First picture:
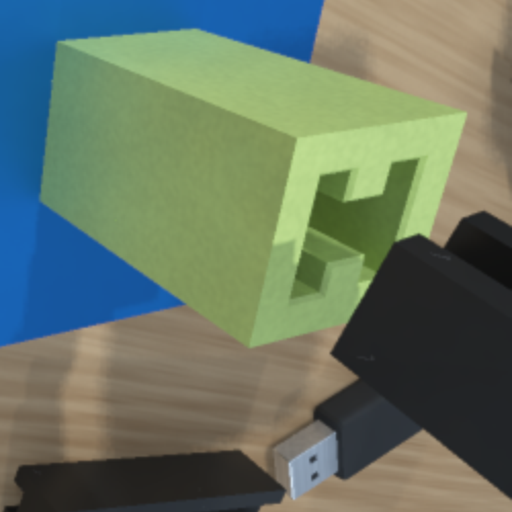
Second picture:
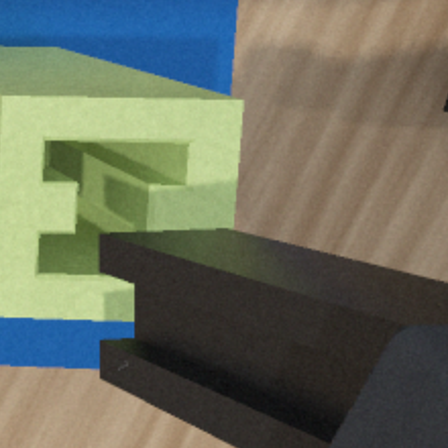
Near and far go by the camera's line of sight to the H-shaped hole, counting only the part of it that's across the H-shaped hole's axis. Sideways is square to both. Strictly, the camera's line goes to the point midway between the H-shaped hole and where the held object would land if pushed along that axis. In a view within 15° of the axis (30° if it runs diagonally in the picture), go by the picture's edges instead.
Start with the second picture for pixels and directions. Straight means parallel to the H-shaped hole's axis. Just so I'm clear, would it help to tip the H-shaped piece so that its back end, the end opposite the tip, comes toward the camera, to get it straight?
Yes

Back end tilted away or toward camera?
away

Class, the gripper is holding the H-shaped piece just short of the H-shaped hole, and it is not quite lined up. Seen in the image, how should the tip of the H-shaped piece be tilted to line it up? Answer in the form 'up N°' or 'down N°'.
up 12°

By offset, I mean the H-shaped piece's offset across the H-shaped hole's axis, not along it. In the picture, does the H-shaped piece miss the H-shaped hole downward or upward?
It misses downward in the picture.
